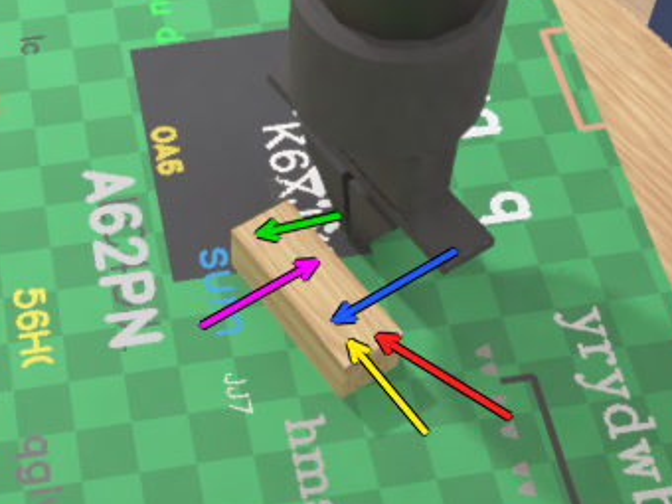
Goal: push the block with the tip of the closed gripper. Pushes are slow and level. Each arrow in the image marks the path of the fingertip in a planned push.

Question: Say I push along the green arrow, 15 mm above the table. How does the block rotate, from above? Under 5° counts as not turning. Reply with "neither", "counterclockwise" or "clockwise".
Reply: counterclockwise
